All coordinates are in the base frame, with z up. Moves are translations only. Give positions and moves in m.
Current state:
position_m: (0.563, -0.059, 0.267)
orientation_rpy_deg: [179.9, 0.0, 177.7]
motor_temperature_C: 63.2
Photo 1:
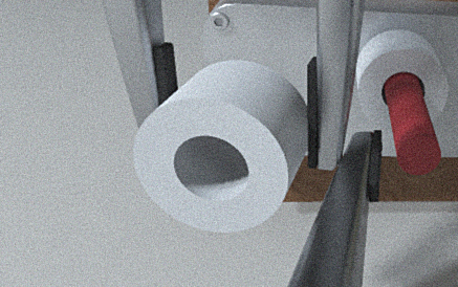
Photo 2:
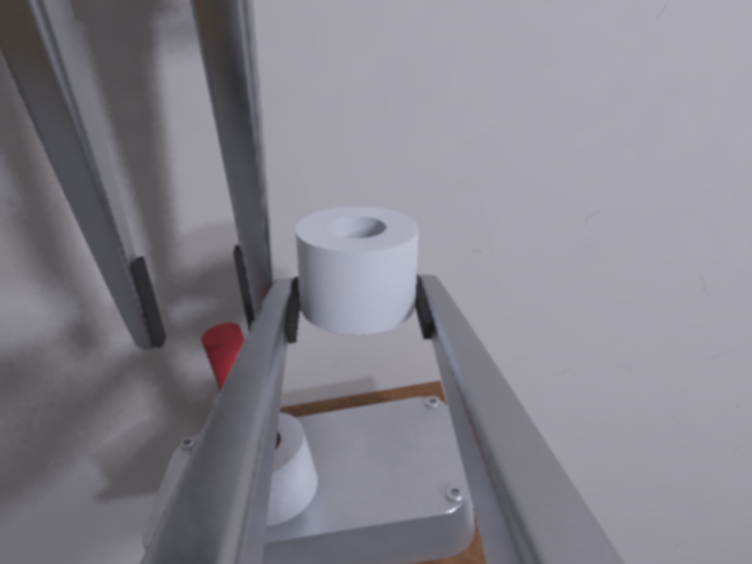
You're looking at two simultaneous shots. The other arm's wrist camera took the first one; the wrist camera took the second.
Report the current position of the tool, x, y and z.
(0.563, -0.059, 0.267)
